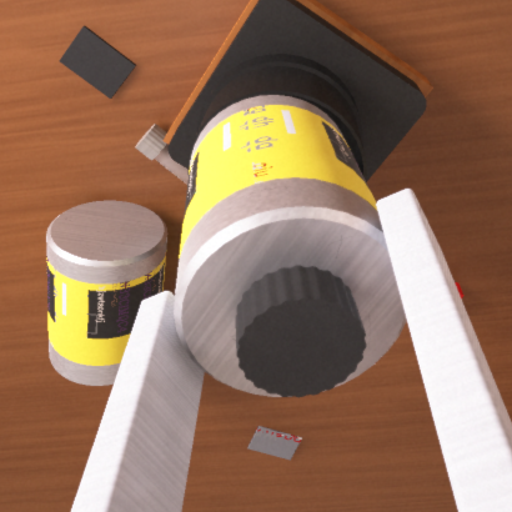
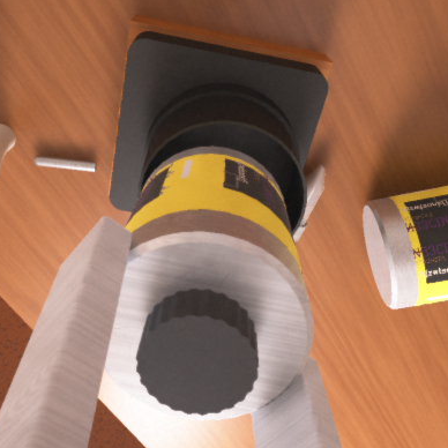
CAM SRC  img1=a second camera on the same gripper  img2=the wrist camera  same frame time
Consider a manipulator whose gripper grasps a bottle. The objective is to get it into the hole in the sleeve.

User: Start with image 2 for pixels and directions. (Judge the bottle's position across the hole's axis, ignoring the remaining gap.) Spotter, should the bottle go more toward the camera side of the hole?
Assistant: Yes
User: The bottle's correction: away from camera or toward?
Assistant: Toward the camera.
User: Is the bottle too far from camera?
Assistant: Yes
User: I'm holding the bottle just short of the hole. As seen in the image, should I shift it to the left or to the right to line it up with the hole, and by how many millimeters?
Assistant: To the right, 4.5 mm
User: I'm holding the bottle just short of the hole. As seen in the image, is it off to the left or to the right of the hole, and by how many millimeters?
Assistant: To the left, 4.5 mm
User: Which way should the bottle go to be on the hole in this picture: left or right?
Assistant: right
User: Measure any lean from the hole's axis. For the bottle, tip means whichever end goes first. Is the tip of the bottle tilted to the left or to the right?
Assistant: The tip is tilted to the right.
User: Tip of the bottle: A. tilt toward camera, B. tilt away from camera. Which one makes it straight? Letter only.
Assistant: A
